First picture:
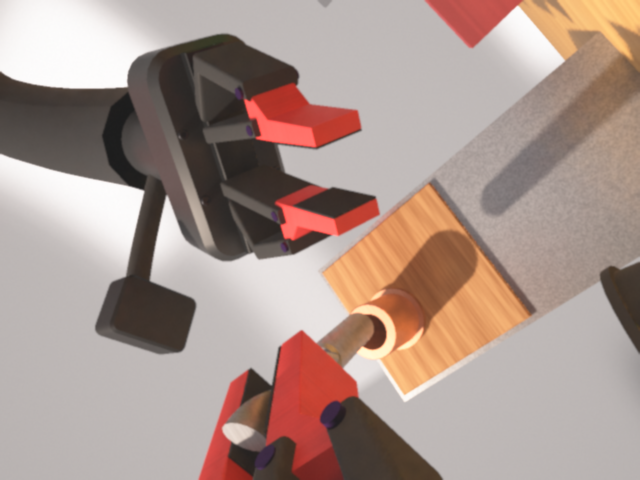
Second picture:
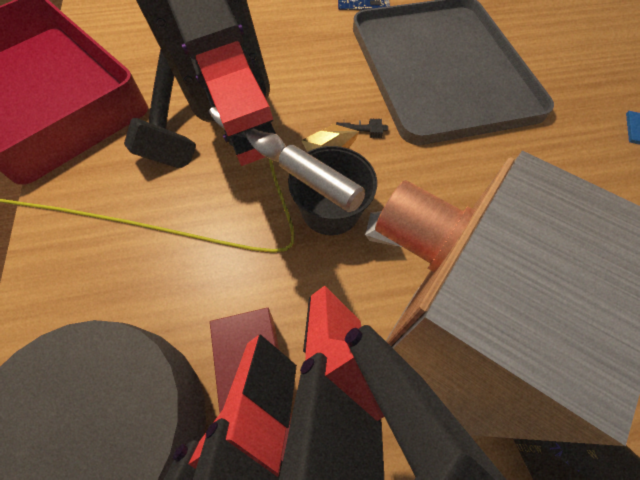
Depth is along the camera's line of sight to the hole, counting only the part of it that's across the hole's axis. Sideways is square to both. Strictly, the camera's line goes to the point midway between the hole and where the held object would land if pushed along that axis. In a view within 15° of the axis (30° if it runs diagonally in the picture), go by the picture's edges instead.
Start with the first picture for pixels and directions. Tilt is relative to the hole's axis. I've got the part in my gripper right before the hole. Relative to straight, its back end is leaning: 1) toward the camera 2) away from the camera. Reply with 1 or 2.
1
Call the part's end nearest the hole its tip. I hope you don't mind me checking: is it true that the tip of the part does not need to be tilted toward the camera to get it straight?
No
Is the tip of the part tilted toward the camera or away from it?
away
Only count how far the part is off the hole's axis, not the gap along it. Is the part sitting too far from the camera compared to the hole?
No
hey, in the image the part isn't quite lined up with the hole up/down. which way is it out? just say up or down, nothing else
up
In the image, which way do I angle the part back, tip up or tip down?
Tip down
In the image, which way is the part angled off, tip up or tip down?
Tip up
